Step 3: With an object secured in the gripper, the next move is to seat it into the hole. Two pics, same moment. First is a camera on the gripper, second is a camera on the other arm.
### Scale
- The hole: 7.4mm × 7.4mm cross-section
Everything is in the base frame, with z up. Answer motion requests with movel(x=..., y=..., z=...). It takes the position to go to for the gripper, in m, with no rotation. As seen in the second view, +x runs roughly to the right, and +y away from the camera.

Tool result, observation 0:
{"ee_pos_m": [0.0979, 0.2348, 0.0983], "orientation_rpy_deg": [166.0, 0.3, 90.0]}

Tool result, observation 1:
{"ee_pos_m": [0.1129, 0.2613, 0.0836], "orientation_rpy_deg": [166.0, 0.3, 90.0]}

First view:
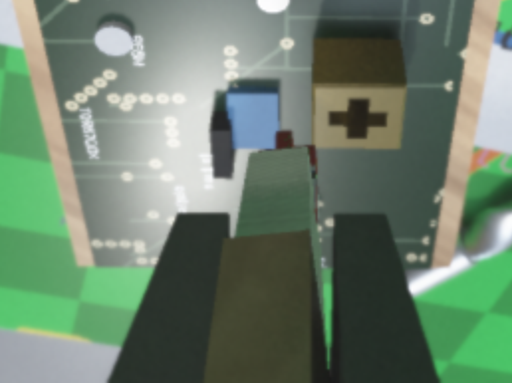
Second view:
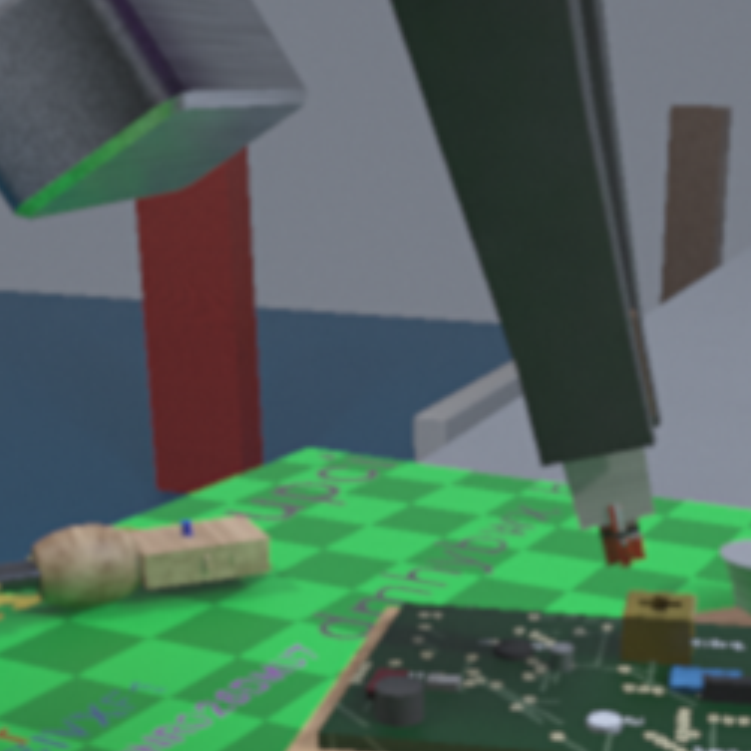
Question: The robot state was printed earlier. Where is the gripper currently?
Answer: [0.1129, 0.2613, 0.0836]

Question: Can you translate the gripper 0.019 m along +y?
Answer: movel(x=0.1129, y=0.2803, z=0.0836)

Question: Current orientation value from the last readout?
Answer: [166.0, 0.3, 90.0]

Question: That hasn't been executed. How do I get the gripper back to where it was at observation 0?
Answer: movel(x=0.0979, y=0.2348, z=0.0983)
